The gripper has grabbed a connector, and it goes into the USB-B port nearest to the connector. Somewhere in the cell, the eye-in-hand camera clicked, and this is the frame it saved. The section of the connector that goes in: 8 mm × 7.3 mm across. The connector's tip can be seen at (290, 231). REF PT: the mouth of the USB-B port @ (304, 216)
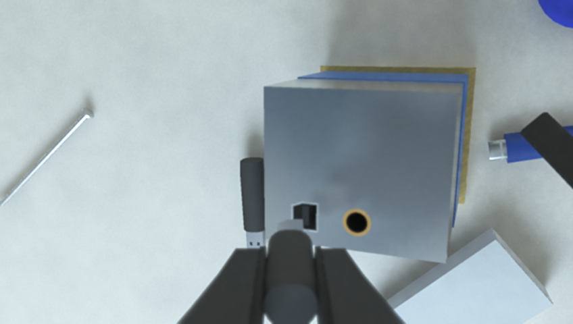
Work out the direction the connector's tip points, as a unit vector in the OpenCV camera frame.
[0.00, -0.23, 0.97]
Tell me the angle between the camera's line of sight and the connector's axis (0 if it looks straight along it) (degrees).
21
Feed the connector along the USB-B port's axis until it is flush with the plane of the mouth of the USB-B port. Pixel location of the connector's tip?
(305, 216)
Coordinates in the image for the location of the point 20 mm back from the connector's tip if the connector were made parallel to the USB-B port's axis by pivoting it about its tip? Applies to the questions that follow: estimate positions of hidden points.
(264, 257)
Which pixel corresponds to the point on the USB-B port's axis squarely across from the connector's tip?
(289, 231)
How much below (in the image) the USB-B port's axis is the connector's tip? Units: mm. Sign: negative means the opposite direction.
0
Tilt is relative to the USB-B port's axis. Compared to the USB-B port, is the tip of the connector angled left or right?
Left.
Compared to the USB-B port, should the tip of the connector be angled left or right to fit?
Right.
